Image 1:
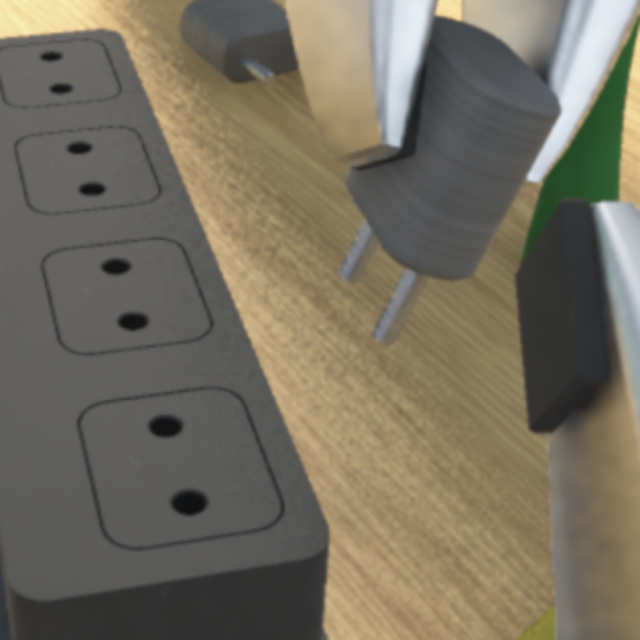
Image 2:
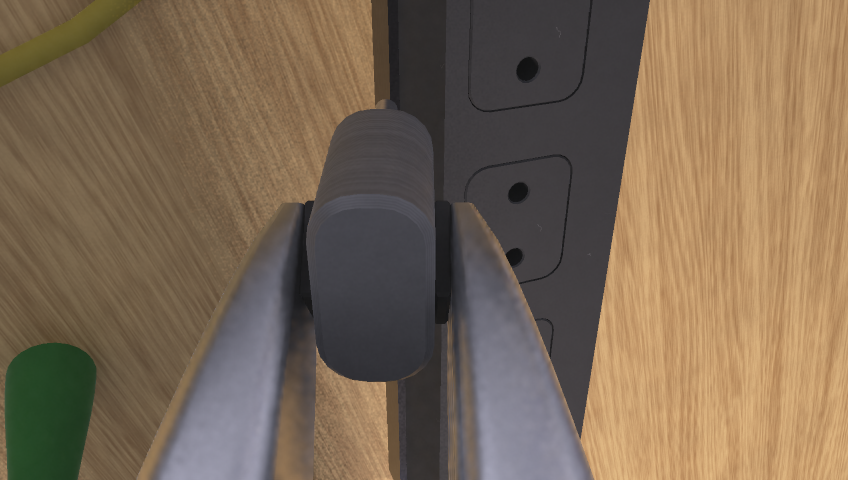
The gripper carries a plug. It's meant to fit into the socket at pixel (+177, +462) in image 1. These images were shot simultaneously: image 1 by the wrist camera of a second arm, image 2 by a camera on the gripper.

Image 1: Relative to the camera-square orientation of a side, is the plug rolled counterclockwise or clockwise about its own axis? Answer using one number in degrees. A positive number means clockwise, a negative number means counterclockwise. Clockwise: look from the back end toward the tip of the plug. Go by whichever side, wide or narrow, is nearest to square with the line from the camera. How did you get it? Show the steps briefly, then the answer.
Across its tip, its midline runs from [354, 306] to [375, 310]
Square to the camera, that would run from [354, 302] to [375, 313]
So it's rolled about 32° counterclockwise
So: -32
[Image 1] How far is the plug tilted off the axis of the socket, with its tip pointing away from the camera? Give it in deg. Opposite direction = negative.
-7
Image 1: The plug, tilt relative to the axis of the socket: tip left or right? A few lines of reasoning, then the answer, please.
Tip at [364, 308]
30 mm back along its center line: [438, 161]
If it were straight, that would be at [377, 158]
The difference has a component of 63.3 px right
At about 6.14 px/mm, that's 63.3 / 6.14 = 10.3 mm
Its back end leans asin(10.3 / 30) = 20° that way, so its tip points left
So: left
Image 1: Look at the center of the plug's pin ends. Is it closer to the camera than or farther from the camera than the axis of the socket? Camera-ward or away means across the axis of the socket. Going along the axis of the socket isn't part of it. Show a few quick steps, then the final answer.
Image 1: tip at [364, 308], socket at [177, 462]
Image 2: tip at [387, 154], socket at [531, 26]
Let g be the gap along the axis, d the offset away from image 1's camera, and s the offset to the right in image 1
s ≈ 30.7 mm
In image 1 it looks 26.4 mm out along the axis: 0.74 g + 0.67 d - 0.06 s = 26.4
In image 2 it looks 34.0 mm across the axis (down is positive): 0.98 d + 0.19 s = 34.0
Solving: g = 12.1 mm, d = 28.7 mm
So: farther
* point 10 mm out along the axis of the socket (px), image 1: [176, 415]
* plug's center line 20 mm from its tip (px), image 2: [382, 201]
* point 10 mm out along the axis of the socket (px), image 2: [555, 38]
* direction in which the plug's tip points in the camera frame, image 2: [0.00, -0.52, 0.85]
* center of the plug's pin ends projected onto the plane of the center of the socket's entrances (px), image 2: [369, 131]
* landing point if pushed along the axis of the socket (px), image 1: [360, 364]
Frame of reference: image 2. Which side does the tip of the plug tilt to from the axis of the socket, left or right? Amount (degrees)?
21° right
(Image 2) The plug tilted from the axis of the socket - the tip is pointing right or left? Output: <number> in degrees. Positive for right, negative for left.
21
